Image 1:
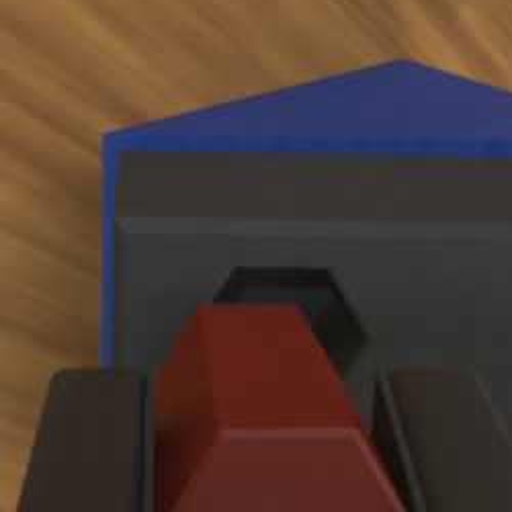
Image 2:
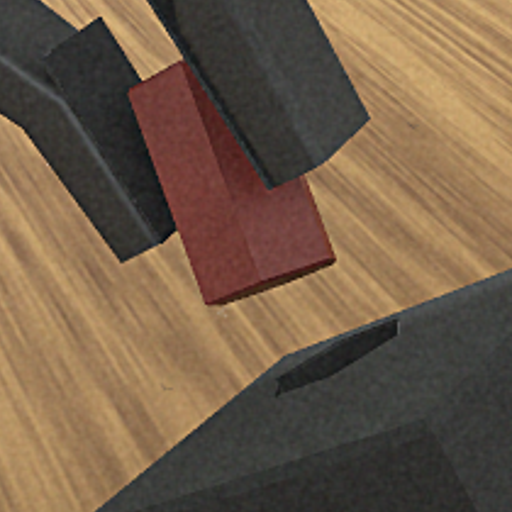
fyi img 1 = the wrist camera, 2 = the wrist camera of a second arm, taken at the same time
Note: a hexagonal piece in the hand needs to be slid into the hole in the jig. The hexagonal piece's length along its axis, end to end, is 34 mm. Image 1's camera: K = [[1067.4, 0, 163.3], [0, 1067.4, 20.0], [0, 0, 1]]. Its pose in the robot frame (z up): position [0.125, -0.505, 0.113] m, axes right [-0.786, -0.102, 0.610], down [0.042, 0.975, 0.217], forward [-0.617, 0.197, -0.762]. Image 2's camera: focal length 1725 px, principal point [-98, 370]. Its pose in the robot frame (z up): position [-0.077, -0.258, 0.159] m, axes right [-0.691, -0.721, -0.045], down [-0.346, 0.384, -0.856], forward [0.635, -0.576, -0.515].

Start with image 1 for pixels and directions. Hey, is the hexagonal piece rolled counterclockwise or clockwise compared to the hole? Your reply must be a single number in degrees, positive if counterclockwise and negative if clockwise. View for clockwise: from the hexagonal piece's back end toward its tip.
1.1
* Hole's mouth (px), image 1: [278, 339]
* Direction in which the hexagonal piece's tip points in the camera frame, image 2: [0.33, 0.94, -0.08]
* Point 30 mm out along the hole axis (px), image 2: [231, 173]
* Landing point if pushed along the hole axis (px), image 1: [238, 324]
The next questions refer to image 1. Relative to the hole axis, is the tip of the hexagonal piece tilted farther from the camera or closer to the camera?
Farther
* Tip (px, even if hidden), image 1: [246, 386]
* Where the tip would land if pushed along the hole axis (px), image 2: [315, 361]
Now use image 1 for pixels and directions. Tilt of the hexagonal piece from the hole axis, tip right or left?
Left
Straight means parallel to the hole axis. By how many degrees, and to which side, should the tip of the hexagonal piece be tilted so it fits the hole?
3.2° to the right
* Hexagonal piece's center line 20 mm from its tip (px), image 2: [224, 155]
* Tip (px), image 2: [272, 285]
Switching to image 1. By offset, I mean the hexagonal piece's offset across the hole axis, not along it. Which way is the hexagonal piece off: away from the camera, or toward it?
toward
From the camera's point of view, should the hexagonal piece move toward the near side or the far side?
Toward the far side.
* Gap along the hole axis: 12.7 mm
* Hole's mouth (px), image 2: [334, 357]
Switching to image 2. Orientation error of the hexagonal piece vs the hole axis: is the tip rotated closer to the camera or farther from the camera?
Closer
